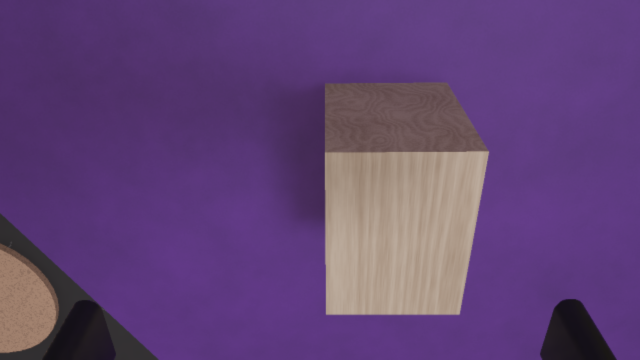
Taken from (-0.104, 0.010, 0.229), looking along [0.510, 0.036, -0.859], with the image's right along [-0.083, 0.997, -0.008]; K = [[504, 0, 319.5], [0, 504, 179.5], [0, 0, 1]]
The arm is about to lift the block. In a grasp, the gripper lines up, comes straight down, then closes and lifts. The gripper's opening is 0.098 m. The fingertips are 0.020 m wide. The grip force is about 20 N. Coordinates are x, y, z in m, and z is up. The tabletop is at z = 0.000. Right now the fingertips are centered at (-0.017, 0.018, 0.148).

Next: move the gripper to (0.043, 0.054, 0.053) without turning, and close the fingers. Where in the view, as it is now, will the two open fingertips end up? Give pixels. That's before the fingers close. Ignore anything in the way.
(285, 266) and (503, 266)

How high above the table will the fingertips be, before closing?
0.053 m

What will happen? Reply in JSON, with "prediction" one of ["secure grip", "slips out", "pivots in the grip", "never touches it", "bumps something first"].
{"prediction": "secure grip"}

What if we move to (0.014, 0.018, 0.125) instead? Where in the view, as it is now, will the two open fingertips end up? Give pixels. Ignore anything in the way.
(152, 344) and (482, 343)

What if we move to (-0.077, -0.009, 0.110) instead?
(19, 12) and (448, 8)
